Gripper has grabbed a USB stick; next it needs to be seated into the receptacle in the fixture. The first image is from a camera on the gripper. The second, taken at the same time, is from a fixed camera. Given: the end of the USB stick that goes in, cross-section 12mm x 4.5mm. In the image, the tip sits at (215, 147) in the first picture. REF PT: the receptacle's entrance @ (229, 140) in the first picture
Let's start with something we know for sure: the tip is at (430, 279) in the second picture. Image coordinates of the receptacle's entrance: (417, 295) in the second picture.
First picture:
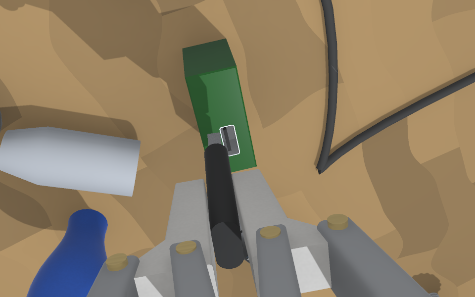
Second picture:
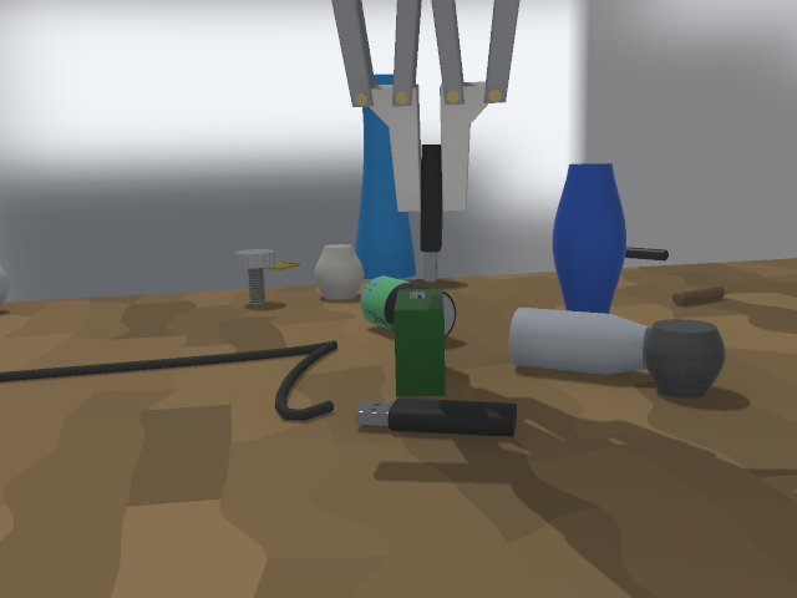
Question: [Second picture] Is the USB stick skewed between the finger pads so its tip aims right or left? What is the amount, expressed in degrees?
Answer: Left, 2°
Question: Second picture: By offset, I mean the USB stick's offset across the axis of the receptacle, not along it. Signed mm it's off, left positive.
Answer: -5.5 mm
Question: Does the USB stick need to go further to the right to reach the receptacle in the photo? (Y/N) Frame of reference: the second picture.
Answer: N
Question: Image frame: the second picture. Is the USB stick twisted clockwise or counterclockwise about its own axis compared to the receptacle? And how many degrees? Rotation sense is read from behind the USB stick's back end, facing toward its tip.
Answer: Clockwise, 4°
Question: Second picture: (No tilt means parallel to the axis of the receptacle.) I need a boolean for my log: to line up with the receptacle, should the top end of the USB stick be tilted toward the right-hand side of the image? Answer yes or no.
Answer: no
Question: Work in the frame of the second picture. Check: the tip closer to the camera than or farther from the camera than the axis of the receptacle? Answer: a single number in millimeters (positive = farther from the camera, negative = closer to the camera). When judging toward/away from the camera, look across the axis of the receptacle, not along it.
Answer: -2.8
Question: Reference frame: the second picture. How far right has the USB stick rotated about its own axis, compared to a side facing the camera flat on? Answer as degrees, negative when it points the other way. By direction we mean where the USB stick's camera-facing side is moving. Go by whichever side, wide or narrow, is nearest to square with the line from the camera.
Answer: -4
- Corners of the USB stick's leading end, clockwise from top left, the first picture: (207, 133), (219, 131), (224, 159), (212, 161)
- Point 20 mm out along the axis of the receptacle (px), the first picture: (236, 168)
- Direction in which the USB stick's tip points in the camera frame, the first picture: [-0.10, -0.50, 0.86]
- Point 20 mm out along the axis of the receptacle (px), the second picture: (416, 246)
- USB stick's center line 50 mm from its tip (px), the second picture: (432, 152)
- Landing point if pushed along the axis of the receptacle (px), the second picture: (431, 296)
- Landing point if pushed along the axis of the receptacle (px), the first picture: (214, 138)
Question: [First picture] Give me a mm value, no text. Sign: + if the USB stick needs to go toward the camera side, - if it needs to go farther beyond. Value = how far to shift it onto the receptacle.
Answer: -2.6
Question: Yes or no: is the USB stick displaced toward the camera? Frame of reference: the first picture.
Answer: Yes
